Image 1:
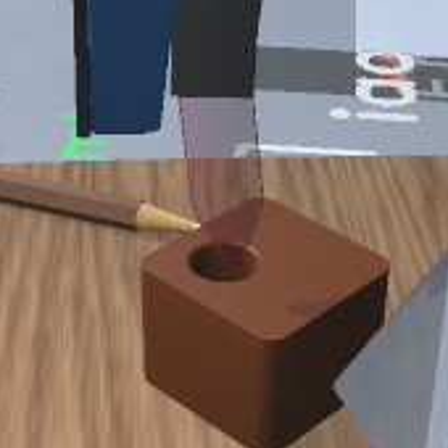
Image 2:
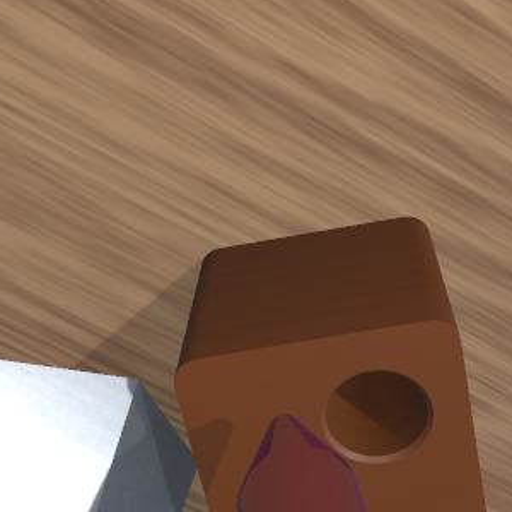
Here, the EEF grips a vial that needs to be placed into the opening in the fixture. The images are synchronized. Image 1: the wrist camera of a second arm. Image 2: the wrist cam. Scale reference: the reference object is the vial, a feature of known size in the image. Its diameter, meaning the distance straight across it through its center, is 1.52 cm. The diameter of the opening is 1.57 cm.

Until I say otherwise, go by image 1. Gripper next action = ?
Tilt the vial's back end 6.4 deg to the right and 6.8 deg toward the viewer, pivoting on its tip. Shift the vial 2.2 mm to the left and 15.6 mm away from the viewer. Then slide it straight in.
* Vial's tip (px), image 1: (234, 261)
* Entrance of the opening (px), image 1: (224, 260)
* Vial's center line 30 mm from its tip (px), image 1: (219, 132)
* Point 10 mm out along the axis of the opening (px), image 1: (225, 223)
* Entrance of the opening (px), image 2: (377, 417)
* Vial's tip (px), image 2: (283, 425)
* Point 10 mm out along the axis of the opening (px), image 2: (382, 466)
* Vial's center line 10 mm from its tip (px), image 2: (293, 478)
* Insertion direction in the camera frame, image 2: [-0.02, -0.32, 0.95]
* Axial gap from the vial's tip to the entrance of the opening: 10.5 mm
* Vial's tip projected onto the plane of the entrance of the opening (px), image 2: (285, 377)
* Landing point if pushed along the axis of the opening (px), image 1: (233, 301)
